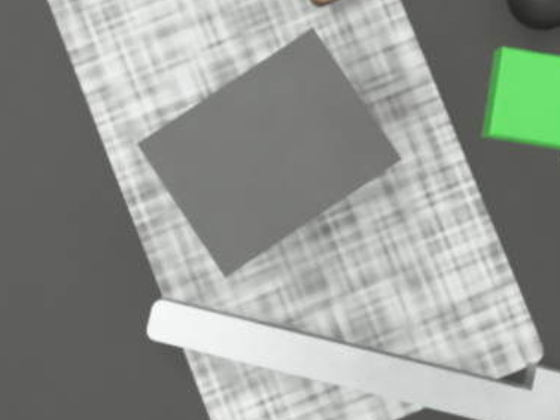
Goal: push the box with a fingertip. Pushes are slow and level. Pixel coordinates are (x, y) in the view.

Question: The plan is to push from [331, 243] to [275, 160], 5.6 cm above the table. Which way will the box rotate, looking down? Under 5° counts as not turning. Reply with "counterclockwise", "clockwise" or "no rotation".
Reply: no rotation

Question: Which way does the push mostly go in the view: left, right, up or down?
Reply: up
